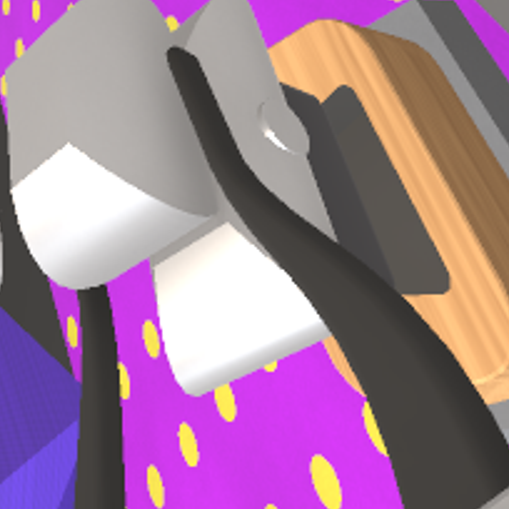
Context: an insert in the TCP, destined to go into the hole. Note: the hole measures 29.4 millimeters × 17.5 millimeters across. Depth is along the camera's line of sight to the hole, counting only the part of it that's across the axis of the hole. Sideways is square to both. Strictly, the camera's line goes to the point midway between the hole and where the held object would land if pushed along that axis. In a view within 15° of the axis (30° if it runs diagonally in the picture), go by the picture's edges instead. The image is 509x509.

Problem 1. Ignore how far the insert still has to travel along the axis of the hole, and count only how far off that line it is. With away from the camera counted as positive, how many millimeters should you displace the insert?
1 mm

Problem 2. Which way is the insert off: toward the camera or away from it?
Toward the camera, 1 mm.

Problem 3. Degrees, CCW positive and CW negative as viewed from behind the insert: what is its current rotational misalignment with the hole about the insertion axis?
3°

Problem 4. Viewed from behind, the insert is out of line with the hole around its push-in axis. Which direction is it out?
Counterclockwise

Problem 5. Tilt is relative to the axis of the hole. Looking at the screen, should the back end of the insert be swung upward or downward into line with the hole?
downward

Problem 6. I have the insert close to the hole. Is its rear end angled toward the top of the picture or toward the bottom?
Top

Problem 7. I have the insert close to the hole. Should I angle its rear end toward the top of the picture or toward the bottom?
Bottom

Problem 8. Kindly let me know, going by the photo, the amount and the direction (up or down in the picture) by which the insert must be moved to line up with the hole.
Up, 3 mm

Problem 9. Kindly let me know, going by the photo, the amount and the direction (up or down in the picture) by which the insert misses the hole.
Down, 3 mm

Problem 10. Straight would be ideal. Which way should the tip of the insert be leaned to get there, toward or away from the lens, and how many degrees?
Away from the lens, 7°
